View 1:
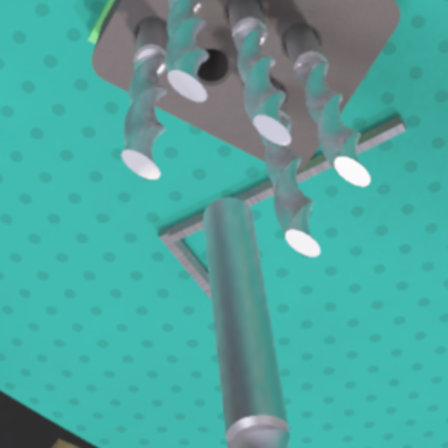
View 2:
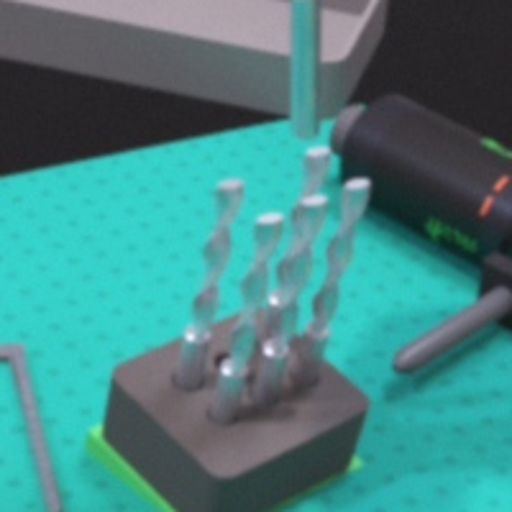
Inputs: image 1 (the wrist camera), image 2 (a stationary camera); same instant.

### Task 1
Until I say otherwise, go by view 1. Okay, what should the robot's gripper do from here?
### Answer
Tilt the gripped bit's back end 11.3 deg nearer to the camera, pivoting on its leading end. Move the gripped bit 5 mm further from the camera. Then guide it straight in.
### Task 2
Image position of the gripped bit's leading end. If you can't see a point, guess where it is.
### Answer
(227, 213)
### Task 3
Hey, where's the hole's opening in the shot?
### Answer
(211, 66)
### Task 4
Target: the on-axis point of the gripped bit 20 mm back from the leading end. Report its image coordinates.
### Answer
(240, 312)
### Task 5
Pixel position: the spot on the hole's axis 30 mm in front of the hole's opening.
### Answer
(216, 116)
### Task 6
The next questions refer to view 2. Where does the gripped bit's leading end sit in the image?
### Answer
(305, 133)
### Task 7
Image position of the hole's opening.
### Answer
(229, 361)
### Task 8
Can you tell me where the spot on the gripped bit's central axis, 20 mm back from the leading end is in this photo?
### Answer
(305, 63)
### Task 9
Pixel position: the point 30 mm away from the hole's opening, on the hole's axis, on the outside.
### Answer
(248, 279)
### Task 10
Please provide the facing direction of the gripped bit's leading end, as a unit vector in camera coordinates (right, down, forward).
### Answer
[0.00, 0.73, 0.69]
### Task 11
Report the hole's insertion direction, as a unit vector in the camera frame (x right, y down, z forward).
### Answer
[-0.20, 0.70, 0.69]
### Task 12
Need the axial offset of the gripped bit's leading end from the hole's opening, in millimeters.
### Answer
79
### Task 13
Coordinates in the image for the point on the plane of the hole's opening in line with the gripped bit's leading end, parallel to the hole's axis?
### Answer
(247, 368)
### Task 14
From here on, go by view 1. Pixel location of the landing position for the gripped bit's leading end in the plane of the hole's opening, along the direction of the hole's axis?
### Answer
(211, 44)
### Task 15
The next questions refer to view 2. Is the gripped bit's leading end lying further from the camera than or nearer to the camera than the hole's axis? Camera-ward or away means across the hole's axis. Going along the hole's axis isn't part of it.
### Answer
nearer
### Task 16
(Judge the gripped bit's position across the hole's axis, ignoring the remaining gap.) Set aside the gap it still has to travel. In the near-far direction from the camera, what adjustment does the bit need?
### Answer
Move it farther from the camera.
